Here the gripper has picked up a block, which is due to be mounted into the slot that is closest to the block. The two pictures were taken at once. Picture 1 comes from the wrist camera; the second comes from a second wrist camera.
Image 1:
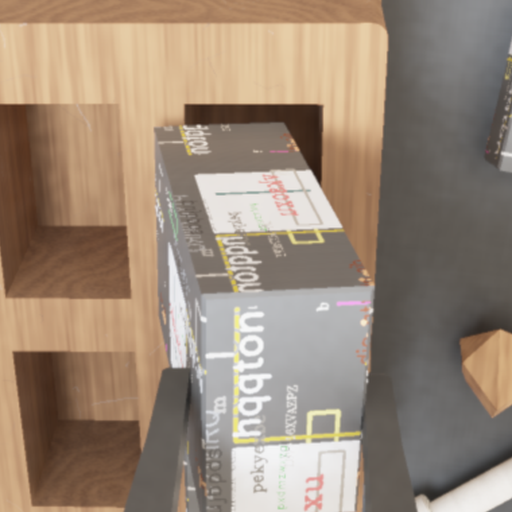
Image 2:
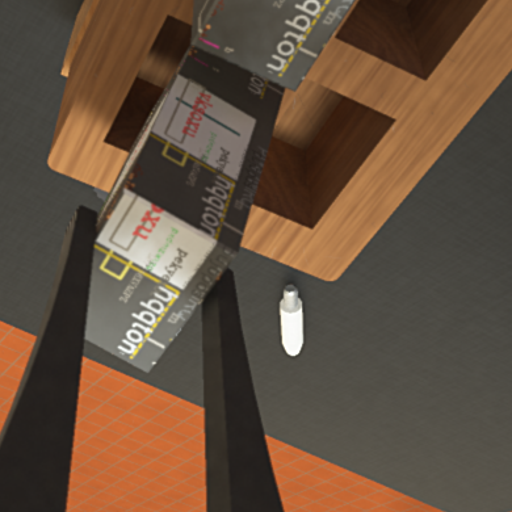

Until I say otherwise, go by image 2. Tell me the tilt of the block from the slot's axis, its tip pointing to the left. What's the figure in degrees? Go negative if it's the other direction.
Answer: -10
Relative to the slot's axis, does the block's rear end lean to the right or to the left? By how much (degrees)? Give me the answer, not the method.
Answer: Left, 10 deg
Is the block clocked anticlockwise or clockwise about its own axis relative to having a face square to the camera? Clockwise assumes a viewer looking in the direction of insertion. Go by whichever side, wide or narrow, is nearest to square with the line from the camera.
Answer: Clockwise
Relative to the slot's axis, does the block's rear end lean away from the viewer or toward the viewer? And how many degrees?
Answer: Toward, 4 deg
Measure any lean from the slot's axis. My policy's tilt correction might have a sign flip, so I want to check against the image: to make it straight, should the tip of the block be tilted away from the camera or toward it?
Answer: The tip should be tilted toward the camera.
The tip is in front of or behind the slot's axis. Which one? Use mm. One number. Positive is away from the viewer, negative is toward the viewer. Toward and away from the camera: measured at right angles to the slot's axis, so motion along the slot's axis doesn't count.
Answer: 0.8
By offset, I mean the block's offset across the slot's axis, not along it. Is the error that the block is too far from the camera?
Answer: Yes
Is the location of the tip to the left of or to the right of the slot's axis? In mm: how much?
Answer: Right, 6.5 mm
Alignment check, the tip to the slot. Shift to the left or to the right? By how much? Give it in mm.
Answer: Left, 6.5 mm
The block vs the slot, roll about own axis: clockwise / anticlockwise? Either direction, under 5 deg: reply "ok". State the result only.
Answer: ok
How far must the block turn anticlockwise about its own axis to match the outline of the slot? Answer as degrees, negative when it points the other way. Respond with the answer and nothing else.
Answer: 1
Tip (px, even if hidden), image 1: (218, 221)
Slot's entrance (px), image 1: (253, 206)
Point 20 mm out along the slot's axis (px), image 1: (249, 251)
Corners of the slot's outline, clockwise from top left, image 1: (183, 103), (323, 104), (318, 300), (190, 299)
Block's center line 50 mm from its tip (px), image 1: (262, 348)
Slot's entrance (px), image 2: (180, 102)
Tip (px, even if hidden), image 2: (207, 111)
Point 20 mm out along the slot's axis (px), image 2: (176, 150)
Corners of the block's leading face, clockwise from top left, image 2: (203, 27), (285, 77), (211, 186), (136, 143)
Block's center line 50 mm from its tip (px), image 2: (159, 231)
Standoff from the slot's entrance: 2.3 mm
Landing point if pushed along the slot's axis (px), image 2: (207, 106)
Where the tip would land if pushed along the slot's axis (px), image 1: (218, 216)
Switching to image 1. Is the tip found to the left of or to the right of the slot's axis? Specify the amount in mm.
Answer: Left, 6.0 mm
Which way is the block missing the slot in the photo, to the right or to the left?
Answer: It's missing it to the left.
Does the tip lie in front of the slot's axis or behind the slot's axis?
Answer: Behind
